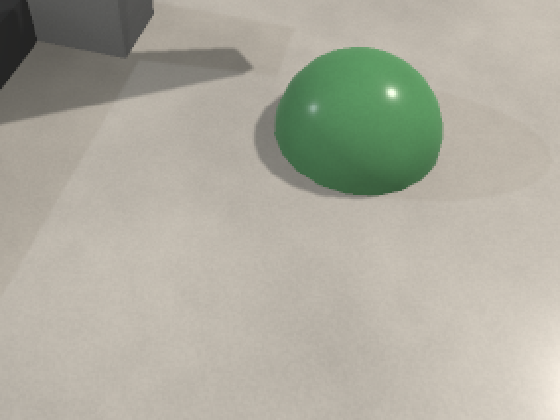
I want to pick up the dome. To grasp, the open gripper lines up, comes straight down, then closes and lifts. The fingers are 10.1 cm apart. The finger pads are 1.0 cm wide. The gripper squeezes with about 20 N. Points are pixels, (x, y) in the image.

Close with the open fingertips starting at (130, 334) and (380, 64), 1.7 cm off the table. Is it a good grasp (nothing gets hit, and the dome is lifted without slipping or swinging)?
No
